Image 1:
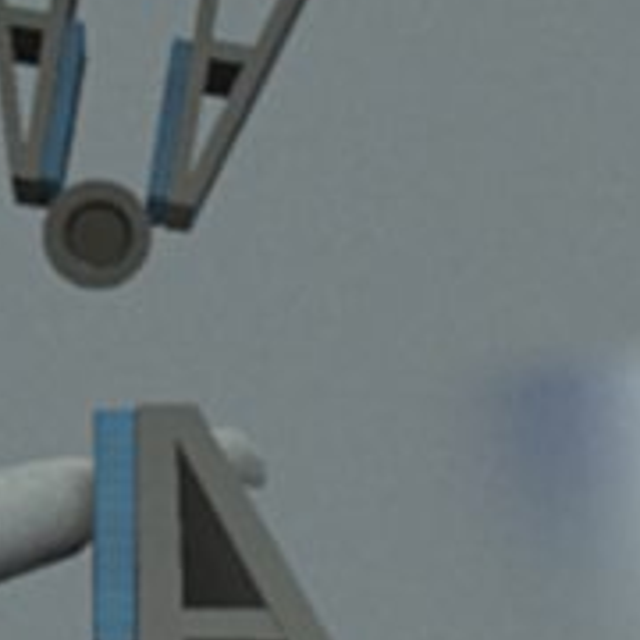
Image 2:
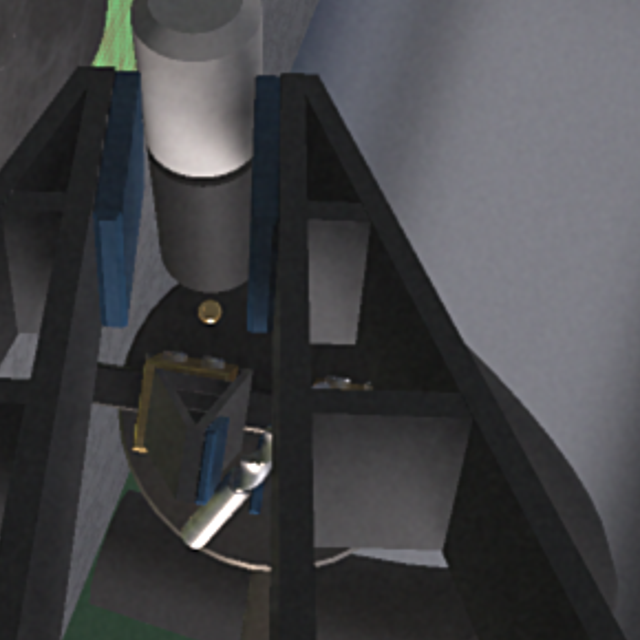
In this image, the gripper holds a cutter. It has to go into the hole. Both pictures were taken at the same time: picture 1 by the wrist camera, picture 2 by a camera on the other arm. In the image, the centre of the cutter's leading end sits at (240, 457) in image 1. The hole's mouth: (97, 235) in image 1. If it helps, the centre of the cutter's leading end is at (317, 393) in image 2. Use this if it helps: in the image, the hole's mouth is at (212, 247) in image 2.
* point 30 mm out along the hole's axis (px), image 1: (95, 231)
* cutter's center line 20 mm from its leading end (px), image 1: (151, 482)
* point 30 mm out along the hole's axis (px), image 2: (221, 386)
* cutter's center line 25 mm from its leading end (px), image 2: (262, 456)
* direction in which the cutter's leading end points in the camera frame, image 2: [0.30, -0.52, -0.80]
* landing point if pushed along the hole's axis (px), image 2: (334, 141)
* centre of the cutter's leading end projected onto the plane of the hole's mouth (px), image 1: (201, 397)
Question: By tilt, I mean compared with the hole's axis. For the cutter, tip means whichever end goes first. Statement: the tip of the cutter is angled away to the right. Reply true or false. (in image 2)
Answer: true
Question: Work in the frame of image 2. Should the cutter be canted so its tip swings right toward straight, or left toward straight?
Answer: Left
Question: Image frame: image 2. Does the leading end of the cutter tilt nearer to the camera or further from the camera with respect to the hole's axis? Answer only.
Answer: nearer
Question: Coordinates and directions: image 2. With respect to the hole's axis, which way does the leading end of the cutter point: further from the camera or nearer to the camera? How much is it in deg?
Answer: 2 deg nearer
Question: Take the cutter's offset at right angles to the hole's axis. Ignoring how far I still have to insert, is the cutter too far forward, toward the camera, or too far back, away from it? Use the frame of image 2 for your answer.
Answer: It's too far back.
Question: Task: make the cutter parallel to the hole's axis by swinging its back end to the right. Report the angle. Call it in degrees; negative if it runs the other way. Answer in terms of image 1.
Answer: 18
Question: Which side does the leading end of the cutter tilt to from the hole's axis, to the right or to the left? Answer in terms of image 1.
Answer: right
